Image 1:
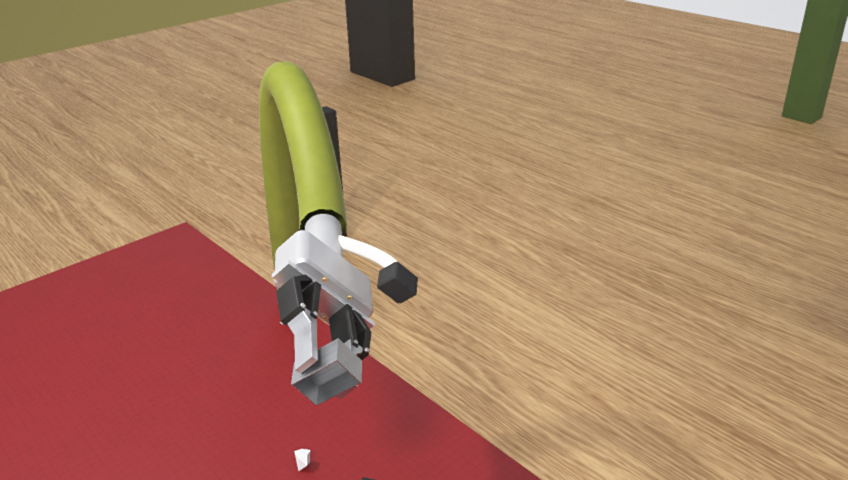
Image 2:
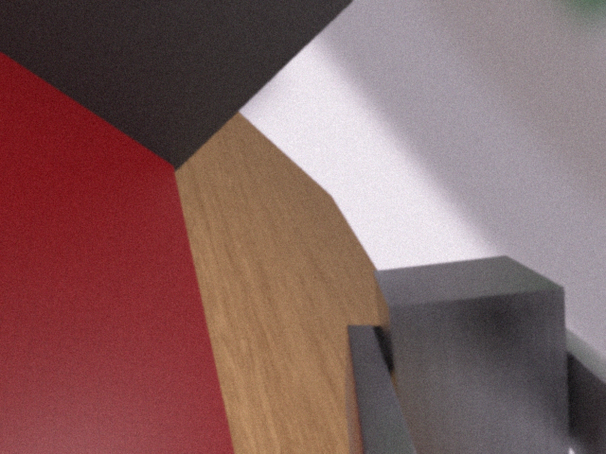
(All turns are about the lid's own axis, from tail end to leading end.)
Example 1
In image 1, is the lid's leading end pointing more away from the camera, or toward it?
toward
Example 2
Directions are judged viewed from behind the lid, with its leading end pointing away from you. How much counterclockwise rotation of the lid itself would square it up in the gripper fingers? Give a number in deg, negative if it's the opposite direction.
-8
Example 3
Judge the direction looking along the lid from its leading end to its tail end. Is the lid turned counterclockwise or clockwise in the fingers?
clockwise
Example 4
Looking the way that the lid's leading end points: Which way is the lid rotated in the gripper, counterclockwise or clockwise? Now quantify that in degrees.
counterclockwise, 8°
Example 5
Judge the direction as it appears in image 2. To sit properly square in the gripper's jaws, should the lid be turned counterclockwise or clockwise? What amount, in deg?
clockwise, 8°
